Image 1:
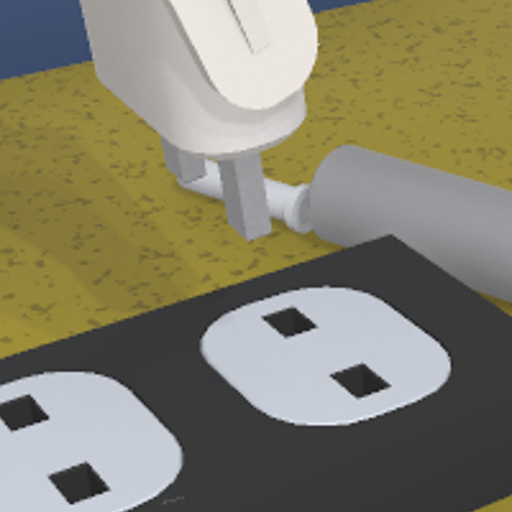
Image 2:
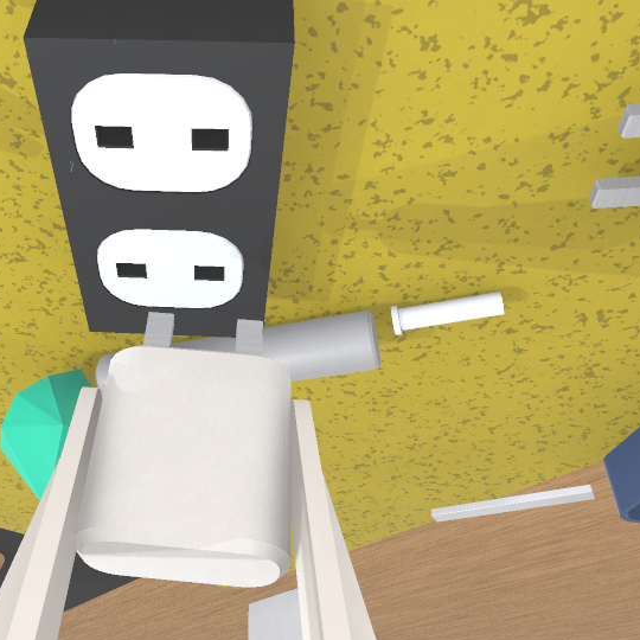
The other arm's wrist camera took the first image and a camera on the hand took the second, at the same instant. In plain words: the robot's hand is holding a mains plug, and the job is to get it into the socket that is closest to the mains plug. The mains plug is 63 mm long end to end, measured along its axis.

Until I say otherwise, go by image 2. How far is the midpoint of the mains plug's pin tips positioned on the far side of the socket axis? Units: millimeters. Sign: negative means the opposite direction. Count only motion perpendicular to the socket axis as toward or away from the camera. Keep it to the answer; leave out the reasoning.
-11
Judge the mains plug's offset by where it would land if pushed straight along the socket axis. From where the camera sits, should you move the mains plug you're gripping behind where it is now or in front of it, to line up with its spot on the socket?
Behind
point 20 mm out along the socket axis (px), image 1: x=315, y=236
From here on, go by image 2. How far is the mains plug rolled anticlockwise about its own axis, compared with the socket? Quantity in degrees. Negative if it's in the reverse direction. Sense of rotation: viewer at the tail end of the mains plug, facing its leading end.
-1.8
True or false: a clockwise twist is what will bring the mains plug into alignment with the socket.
False
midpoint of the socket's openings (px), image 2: x=170, y=272
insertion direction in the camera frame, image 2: [0.06, -0.81, 0.58]
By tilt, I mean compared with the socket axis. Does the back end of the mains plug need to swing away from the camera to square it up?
Yes
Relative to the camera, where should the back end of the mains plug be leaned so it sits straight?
Away from the camera
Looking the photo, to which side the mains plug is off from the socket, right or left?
Right
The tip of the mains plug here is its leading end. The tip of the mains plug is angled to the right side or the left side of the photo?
It is angled to the right side.
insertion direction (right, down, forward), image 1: [0.03, 0.81, 0.58]
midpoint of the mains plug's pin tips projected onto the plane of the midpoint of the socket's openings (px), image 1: x=233, y=340
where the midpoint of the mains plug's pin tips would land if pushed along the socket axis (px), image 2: x=210, y=248
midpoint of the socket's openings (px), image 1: x=323, y=350
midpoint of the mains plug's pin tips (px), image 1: x=217, y=201
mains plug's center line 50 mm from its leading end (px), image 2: x=186, y=502
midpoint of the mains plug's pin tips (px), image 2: x=205, y=320
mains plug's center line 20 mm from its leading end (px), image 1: x=195, y=78
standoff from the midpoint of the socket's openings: 24 mm
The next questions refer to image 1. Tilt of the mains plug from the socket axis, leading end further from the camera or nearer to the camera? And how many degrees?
further, 3.4°
